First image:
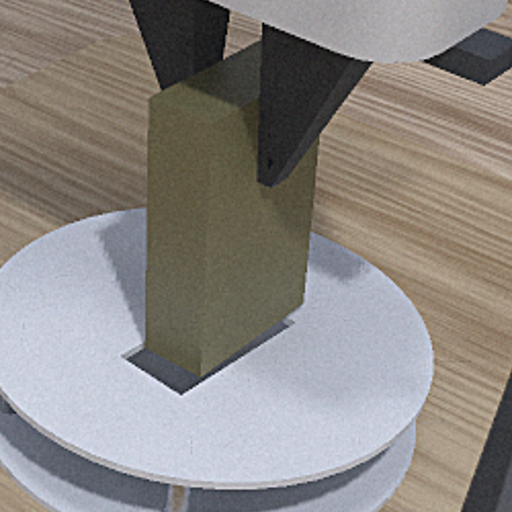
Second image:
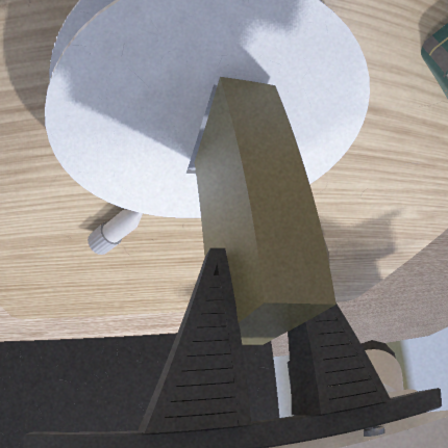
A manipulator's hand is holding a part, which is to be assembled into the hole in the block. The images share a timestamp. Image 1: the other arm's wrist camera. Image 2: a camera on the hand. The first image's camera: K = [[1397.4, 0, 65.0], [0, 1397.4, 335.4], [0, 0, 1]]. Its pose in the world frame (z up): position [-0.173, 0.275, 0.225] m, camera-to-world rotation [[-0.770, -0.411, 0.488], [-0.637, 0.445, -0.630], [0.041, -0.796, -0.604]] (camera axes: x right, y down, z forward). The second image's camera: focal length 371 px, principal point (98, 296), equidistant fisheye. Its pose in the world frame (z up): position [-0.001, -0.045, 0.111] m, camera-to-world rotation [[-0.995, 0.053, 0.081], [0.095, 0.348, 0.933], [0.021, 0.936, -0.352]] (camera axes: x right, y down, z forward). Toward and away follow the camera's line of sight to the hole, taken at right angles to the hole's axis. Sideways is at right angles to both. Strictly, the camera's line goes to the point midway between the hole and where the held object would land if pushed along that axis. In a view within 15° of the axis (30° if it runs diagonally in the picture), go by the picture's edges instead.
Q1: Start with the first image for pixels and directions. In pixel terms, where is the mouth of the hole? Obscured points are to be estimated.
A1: (209, 339)
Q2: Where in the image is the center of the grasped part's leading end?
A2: (225, 325)
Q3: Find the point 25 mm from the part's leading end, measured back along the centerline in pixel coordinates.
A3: (230, 237)
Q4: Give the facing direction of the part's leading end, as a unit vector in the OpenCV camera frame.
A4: [0.02, 0.80, 0.59]
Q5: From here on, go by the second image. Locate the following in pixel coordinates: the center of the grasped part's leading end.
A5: (231, 127)
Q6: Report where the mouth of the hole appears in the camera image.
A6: (225, 136)
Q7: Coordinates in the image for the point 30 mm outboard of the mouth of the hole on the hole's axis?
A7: (246, 209)
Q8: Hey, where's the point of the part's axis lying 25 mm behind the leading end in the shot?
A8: (244, 189)
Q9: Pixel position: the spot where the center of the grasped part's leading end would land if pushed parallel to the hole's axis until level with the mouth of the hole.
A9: (230, 124)
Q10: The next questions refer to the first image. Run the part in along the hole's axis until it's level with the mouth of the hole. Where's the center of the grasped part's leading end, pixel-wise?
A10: (225, 329)
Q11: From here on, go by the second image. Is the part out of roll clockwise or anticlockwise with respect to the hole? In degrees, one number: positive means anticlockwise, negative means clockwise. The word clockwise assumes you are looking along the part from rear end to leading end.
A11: 2
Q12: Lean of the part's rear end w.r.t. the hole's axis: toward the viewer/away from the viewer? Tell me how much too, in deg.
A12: 0°
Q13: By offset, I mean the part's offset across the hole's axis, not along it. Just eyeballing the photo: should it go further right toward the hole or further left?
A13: It should go further left.
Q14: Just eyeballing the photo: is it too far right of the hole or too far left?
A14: It's too far right.
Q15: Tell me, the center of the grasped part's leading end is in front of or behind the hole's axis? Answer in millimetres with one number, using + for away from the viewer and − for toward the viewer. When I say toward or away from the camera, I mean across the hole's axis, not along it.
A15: -5
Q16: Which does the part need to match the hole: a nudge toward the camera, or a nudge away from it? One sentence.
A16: It needs a nudge away from the camera.
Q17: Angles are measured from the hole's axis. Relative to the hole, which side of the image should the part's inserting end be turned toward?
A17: Left
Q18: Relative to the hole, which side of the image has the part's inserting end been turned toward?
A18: Right
